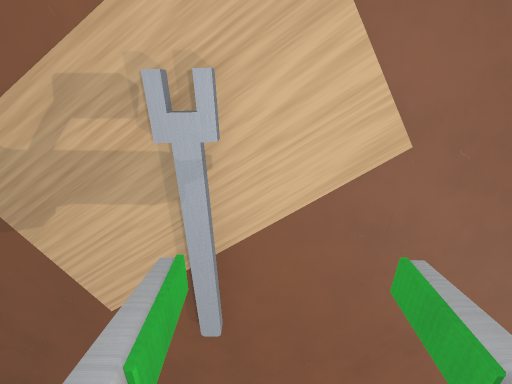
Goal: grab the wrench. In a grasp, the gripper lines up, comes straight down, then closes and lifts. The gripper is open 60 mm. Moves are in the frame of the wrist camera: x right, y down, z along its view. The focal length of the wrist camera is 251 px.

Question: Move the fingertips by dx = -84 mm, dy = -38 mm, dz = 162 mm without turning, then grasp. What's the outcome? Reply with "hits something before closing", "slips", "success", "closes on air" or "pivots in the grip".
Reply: pivots in the grip

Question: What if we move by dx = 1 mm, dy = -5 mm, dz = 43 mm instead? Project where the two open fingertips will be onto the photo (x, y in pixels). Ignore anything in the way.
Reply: [215, 231] and [344, 232]

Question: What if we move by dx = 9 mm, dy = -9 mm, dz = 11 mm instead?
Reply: [223, 233] and [402, 235]

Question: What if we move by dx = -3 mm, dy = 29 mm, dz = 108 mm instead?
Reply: [224, 265] and [307, 265]
